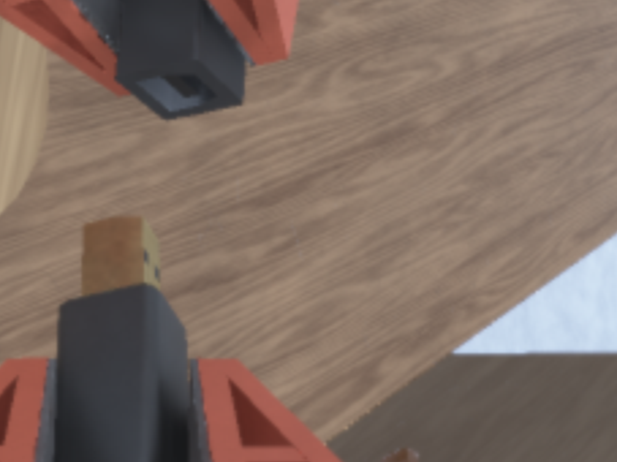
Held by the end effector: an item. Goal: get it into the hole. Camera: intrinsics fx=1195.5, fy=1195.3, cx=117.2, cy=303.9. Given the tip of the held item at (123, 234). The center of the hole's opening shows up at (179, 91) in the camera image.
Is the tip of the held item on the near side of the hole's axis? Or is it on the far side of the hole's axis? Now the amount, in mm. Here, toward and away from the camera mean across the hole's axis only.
Near side, 2.8 mm

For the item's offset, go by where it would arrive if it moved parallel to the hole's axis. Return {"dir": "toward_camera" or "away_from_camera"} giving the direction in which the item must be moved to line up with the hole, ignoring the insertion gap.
{"dir": "away_from_camera"}

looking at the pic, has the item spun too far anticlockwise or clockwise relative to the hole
clockwise

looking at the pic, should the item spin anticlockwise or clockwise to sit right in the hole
anticlockwise

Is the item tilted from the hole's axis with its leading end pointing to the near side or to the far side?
Far side
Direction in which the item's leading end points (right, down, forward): [0.00, -0.83, 0.55]
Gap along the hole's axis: 21.6 mm
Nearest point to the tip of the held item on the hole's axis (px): (165, 246)
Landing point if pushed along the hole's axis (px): (139, 77)
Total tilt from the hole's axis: 16°
